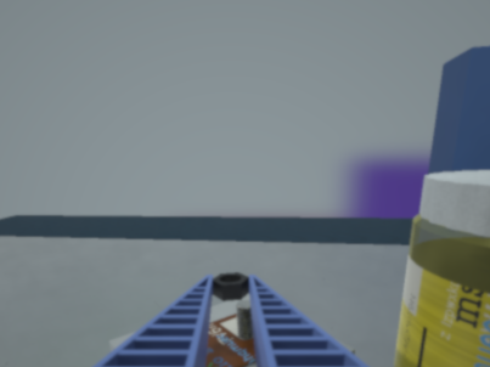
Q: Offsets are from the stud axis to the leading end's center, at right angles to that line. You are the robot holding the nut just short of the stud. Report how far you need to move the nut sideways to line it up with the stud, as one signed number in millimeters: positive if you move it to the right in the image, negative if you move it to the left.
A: +5.6 mm
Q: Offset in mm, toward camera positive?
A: 8.7 mm
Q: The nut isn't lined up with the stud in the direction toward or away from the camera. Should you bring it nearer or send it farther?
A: Farther
